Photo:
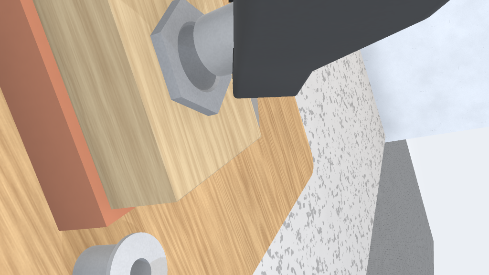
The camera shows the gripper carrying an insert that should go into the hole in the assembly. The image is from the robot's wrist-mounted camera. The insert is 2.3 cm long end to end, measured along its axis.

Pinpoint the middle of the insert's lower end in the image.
(215, 45)
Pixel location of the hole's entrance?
(200, 57)
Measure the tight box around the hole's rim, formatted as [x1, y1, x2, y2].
[179, 24, 218, 89]
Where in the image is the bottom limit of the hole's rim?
(210, 88)
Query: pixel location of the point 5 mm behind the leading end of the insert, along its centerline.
(226, 41)
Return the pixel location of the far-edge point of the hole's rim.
(215, 52)
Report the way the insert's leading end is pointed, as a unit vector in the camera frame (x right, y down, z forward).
[-0.80, 0.17, 0.58]
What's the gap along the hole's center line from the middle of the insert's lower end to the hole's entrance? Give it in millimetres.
6.5 mm
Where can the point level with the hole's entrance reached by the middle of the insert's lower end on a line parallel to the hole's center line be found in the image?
(199, 50)
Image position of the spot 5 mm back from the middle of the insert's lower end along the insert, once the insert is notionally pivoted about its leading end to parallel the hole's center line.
(227, 41)
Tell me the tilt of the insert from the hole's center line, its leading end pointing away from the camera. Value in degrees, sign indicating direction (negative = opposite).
+6
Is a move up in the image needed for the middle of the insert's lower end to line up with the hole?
no
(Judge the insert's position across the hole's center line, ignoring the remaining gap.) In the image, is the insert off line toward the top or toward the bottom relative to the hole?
Toward the top
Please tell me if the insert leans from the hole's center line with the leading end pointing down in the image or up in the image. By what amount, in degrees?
down, 3°
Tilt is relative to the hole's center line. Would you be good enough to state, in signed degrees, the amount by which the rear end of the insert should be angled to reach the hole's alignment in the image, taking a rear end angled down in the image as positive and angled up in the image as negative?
+3°
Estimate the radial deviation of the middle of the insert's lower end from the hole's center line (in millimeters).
2.3 mm
